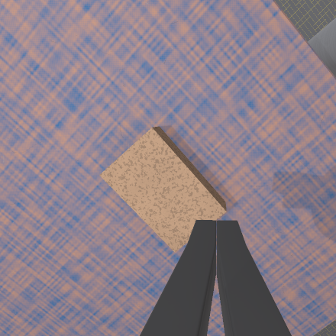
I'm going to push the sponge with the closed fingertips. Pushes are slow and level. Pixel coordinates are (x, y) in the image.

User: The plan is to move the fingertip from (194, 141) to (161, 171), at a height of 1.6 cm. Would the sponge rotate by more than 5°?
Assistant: Yes.
